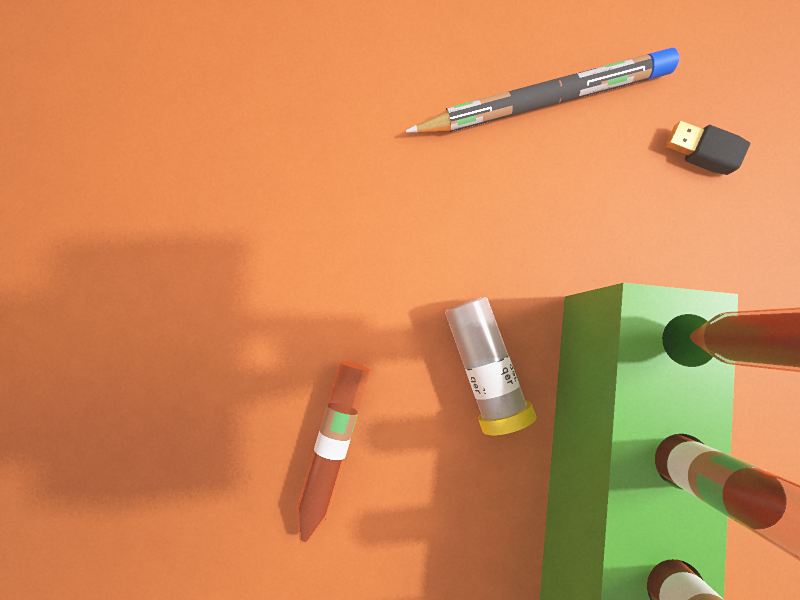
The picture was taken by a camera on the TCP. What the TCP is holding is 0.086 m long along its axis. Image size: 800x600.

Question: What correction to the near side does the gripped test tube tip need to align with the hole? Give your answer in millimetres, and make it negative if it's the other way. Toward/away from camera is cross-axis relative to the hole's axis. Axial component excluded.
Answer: 0.1
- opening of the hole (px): [690, 340]
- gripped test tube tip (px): [696, 337]
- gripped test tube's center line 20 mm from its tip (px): [750, 338]
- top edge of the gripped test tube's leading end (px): [696, 331]
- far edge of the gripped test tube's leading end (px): [702, 337]
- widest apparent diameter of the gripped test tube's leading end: 12 px
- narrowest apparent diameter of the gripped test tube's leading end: 11 px
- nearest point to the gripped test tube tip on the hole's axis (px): [696, 340]
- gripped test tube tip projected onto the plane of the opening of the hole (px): [690, 337]
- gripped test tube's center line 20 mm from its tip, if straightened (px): [750, 338]
